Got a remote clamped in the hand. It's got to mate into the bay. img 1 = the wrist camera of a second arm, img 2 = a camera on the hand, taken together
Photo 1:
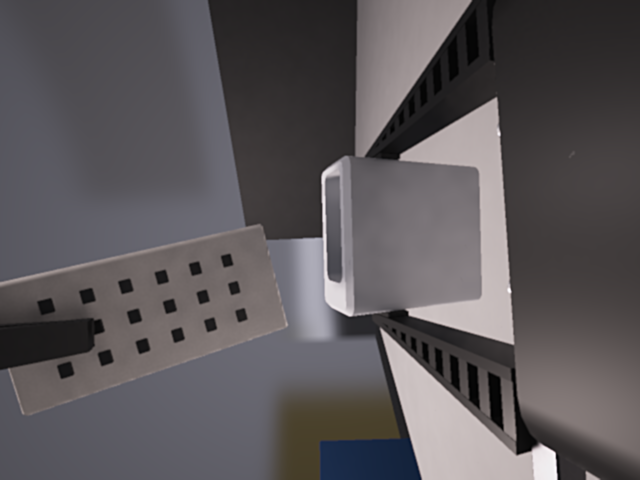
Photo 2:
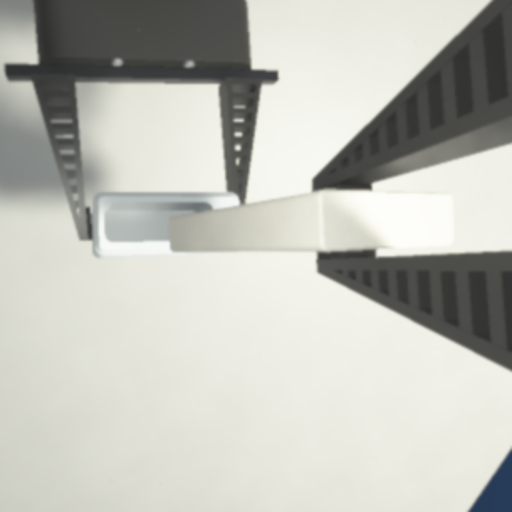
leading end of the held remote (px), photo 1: (272, 274)
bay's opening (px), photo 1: (332, 227)
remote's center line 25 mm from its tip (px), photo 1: (214, 291)
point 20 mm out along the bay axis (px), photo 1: (289, 227)
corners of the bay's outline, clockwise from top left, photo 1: (324, 176), (339, 166), (342, 284), (326, 279)
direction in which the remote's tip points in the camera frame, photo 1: [0.92, -0.24, 0.30]
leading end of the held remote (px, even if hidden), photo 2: (220, 233)
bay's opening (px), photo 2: (160, 221)
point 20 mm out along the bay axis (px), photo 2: (167, 217)
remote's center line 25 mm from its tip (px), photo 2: (252, 230)
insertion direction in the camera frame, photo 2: [-0.28, 0.05, 0.96]
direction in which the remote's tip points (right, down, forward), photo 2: [-0.49, 0.02, 0.87]
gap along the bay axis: 26.2 mm
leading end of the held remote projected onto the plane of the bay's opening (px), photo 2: (205, 237)
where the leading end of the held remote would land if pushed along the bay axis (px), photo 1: (327, 271)
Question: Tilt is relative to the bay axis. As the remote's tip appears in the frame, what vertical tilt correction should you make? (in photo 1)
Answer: Tip tilted down
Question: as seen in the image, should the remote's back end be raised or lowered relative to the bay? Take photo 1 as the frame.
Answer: it should be raised.
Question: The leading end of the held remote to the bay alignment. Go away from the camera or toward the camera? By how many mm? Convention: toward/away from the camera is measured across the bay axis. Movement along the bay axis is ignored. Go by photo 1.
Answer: toward, 7.9 mm
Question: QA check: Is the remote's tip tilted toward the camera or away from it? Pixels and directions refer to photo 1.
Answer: The tip is tilted 2° toward the camera.
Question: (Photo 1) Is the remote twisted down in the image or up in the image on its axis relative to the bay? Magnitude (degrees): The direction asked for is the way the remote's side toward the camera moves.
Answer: up, 1 deg
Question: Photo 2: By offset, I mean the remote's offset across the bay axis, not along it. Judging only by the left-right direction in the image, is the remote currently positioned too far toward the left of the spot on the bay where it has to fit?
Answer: No
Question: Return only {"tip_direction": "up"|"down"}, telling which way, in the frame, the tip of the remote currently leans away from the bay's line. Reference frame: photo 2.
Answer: {"tip_direction": "up"}
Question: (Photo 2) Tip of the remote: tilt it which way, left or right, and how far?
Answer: 13° to the right
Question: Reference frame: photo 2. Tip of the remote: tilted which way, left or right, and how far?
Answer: 13° to the left
